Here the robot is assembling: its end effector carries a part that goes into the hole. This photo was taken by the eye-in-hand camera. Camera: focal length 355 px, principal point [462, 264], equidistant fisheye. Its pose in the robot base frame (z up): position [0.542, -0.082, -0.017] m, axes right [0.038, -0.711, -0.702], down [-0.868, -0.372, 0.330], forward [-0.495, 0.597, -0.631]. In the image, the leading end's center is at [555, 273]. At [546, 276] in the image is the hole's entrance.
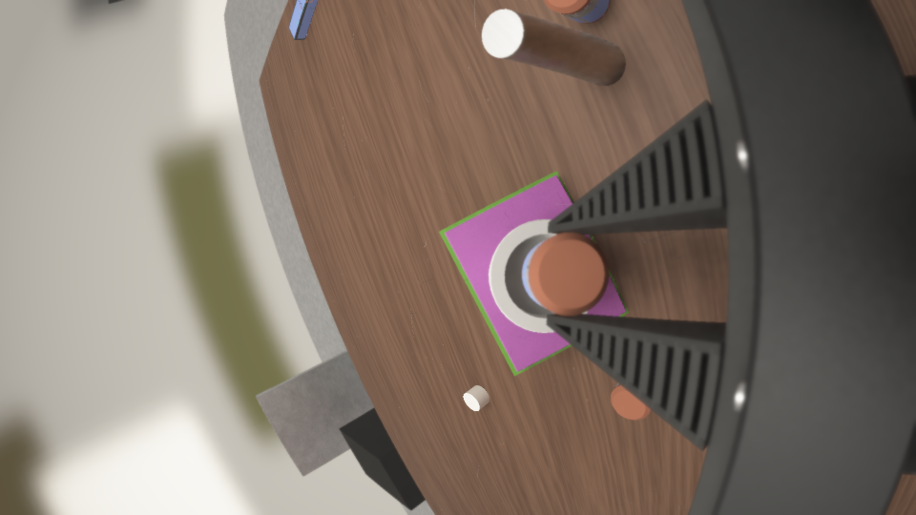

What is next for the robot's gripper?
It's lined up and straight, so guide it straight in.
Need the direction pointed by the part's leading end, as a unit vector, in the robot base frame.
[-0.51, 0.54, -0.67]
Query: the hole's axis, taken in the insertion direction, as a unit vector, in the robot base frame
[-0.51, 0.54, -0.67]
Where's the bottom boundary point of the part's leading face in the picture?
[554, 301]
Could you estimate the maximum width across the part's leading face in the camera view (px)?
55
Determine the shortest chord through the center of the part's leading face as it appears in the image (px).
53
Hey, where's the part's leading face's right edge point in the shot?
[581, 273]
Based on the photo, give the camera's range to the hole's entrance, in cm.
12.3 cm
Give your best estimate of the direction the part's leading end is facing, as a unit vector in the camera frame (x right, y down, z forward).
[0.06, 0.02, 1.00]
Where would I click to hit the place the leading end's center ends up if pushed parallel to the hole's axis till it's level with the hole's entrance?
[546, 273]
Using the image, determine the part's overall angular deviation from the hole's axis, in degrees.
0.0
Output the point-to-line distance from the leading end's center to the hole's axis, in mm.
1
